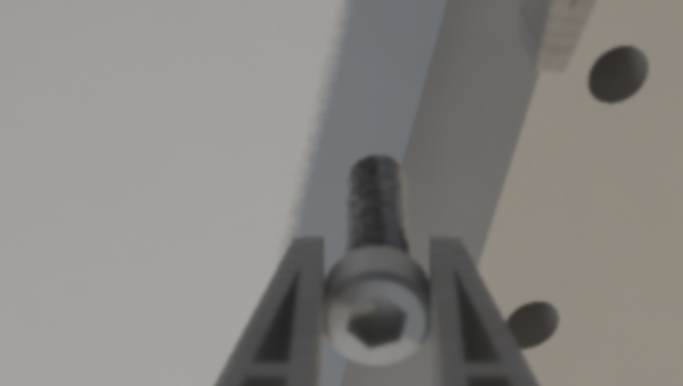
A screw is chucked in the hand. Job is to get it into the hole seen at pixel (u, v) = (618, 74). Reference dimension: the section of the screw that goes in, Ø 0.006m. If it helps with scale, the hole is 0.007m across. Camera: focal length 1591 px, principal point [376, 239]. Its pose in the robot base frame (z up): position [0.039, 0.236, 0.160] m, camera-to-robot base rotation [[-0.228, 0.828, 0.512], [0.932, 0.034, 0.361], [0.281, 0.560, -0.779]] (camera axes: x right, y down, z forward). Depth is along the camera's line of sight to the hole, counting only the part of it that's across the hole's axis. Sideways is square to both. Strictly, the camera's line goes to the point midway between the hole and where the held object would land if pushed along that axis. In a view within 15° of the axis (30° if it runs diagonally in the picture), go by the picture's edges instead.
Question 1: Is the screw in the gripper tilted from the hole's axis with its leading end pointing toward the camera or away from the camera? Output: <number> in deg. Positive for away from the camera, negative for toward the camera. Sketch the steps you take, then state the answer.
Leading end at [376, 180]
20 mm back along its center line: [376, 281]
If it were straight, that would be at [440, 300]
The difference has a component of 44.4 px toward the camera
At about 8.71 px/mm, that's 44.4 / 8.71 = 5.1 mm
Its tail end leans asin(5.1 / 20) = 15° that way, so its leading end points away from the camera
Answer: +15

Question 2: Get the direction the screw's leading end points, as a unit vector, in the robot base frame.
[0.06, 0.30, -0.95]

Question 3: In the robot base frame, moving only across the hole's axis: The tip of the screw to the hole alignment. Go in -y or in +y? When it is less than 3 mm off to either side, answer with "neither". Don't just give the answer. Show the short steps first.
Move right ≈ 26.2 mm, along [-0.70, 0.71, 0.00]
Move away from the camera ≈ 12.8 mm, along [0.71, 0.70, 0.00]
y: 26.2 × 0.71 + 12.8 × 0.7 = 27.6 mm
Answer: +y

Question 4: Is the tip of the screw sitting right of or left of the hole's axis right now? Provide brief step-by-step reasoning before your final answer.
Leading end at [376, 180], hole at [618, 74]
Gap along the axis ≈ 8.4 mm
Pushed straight in, it lands at [353, 136]
Its miss has a component of 253.3 px left
Scale that way ≈ 9.68 px/mm
Offset = 253.3 / 9.68 = 26.2 mm
Answer: Left

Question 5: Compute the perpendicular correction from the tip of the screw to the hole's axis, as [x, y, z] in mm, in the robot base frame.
[-9.3, 27.6, 0.0]

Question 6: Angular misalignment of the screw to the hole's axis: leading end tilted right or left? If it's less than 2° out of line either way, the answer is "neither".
Right

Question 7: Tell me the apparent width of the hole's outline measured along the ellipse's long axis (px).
67 px

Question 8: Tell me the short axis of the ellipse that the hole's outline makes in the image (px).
51 px

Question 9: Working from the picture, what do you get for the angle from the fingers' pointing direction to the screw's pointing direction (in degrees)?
0°
